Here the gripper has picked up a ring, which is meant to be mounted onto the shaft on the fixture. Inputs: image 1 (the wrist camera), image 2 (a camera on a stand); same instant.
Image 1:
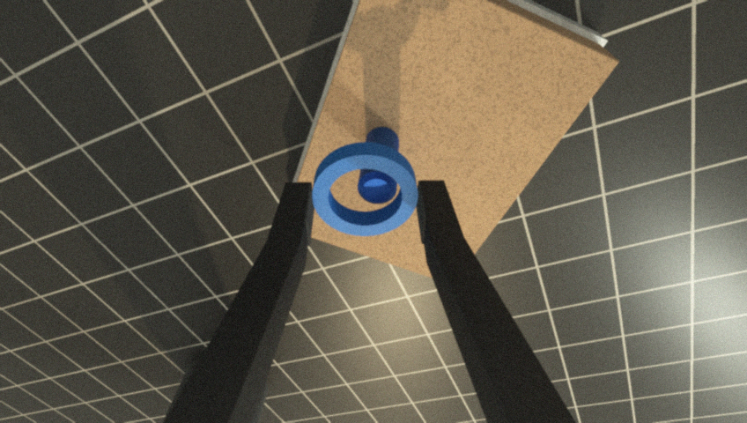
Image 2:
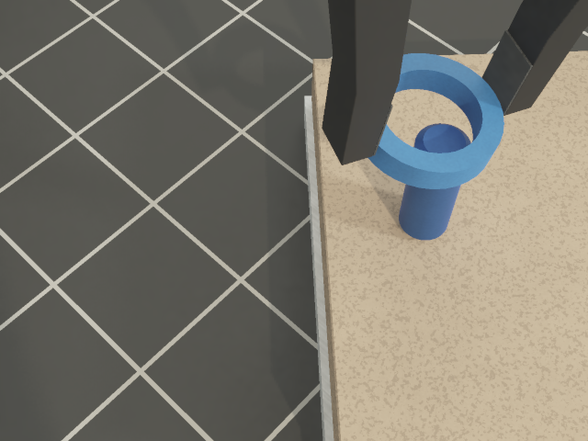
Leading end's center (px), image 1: x=365, y=184
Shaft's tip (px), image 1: x=376, y=191
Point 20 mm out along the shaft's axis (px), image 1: x=373, y=224
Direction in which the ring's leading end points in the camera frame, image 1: [-0.03, -0.66, 0.75]
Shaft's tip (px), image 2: x=444, y=141
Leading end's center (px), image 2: x=423, y=128
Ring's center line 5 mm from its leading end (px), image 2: x=428, y=117
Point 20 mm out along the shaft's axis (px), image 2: x=458, y=91
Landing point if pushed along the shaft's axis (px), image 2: x=422, y=134
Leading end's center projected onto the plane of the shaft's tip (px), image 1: x=365, y=181

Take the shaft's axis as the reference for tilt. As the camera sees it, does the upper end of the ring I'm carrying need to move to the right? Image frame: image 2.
No

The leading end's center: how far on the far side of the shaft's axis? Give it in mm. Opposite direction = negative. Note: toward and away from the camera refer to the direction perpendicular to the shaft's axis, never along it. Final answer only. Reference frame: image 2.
0.6

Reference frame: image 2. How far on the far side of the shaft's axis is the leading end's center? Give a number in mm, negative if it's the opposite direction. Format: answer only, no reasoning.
0.6

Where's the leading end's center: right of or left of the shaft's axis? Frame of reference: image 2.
Left

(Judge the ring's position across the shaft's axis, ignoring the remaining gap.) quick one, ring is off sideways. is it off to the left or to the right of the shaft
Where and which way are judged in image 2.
to the left
